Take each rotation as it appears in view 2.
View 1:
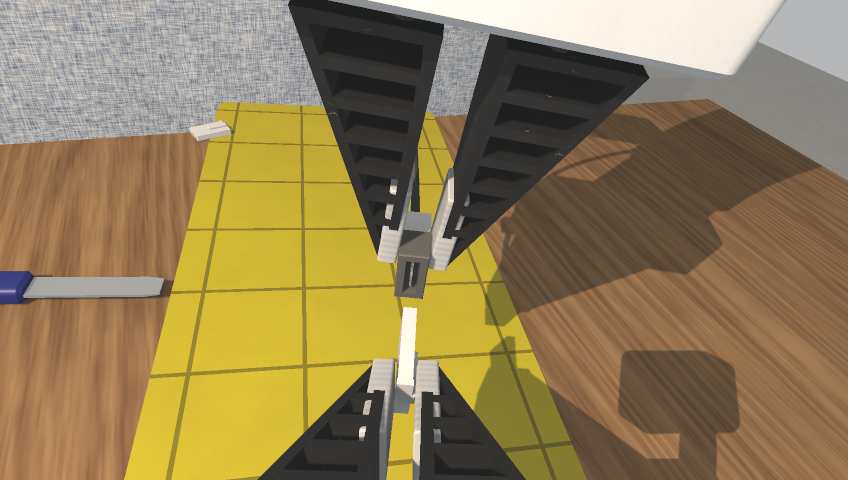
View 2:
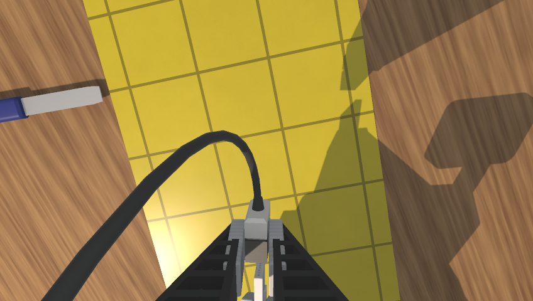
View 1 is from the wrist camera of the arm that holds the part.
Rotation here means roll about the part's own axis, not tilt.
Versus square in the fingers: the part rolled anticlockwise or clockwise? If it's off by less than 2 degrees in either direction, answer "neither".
anticlockwise
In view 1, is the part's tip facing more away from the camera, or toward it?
away
